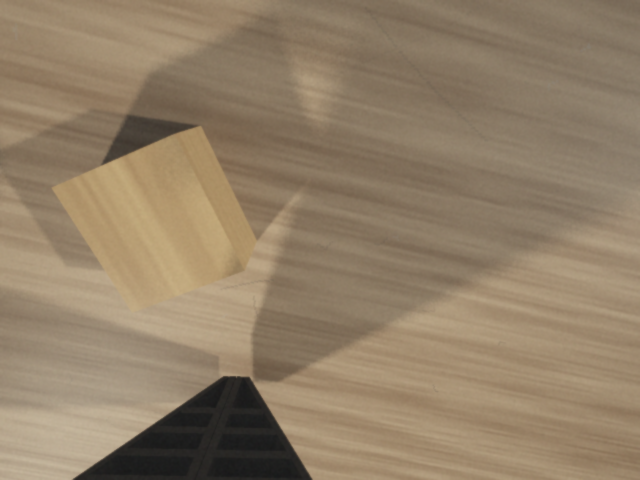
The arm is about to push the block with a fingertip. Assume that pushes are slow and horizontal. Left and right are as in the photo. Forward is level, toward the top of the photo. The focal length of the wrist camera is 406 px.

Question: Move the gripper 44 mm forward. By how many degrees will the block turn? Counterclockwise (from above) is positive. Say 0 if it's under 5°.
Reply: 18
